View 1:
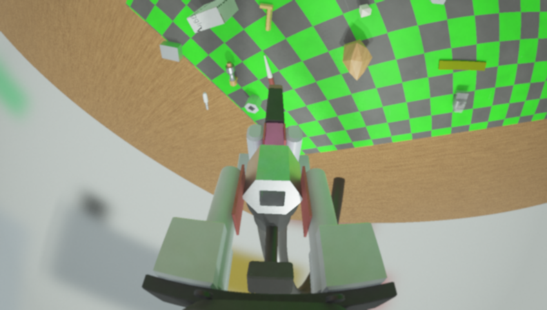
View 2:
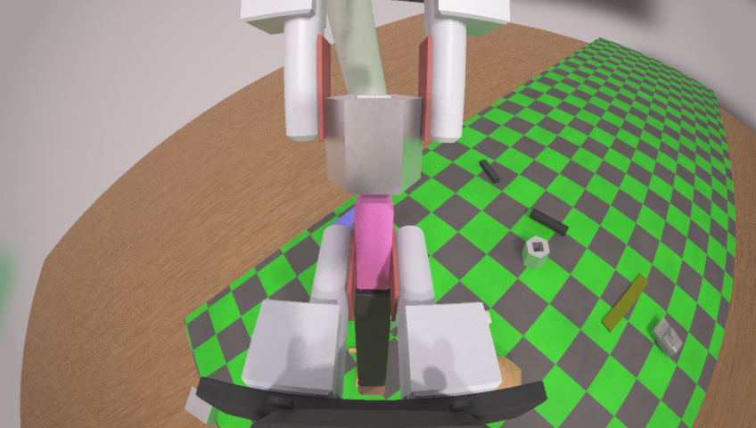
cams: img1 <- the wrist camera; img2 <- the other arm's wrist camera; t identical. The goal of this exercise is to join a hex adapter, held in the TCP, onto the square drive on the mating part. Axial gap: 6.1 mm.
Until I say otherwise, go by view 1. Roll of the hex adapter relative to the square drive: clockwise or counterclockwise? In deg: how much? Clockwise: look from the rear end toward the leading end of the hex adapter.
0 degrees
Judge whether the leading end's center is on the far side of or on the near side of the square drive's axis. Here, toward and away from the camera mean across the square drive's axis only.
Near side
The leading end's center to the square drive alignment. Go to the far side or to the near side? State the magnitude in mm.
Far side, 2.2 mm
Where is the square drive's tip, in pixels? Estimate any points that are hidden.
(274, 159)
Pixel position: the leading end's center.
(273, 162)
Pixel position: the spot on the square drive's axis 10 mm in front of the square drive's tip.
(273, 170)
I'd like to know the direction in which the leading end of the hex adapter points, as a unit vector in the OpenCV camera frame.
[0.04, -0.63, 0.77]
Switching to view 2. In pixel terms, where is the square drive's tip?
(374, 198)
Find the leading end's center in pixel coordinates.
(374, 178)
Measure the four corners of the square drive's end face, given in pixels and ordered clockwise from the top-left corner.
(359, 192), (389, 192), (390, 204), (357, 204)
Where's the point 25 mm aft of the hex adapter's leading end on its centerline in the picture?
(374, 103)
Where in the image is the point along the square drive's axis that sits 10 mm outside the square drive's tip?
(374, 169)
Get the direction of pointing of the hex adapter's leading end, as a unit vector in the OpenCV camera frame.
[0.00, 0.89, 0.45]
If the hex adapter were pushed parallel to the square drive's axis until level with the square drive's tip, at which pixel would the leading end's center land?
(373, 195)
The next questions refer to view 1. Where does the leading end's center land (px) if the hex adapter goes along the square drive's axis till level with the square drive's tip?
(273, 156)
